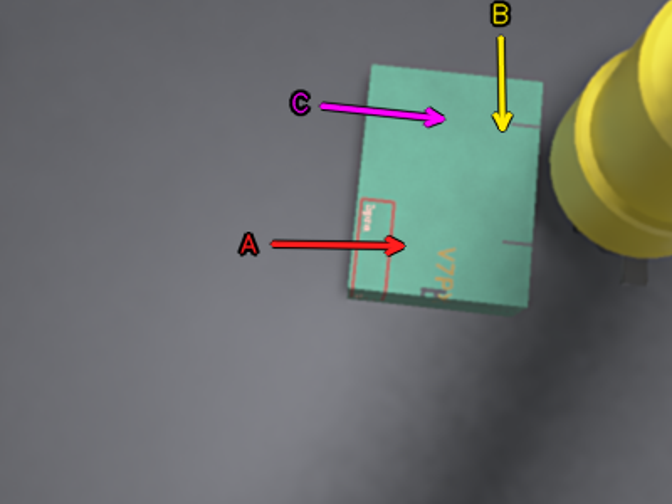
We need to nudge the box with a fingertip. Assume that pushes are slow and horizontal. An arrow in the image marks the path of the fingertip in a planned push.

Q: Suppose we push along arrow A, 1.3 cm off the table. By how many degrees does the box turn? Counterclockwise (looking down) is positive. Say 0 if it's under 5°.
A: 9
